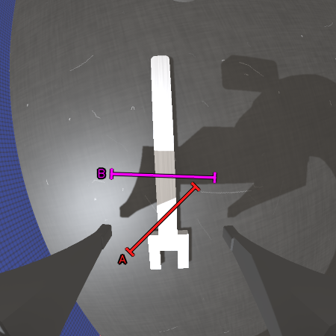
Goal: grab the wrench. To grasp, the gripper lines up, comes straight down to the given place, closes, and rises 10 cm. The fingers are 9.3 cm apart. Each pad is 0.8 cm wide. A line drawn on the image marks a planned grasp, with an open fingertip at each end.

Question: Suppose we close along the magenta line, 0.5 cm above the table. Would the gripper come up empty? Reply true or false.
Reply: false
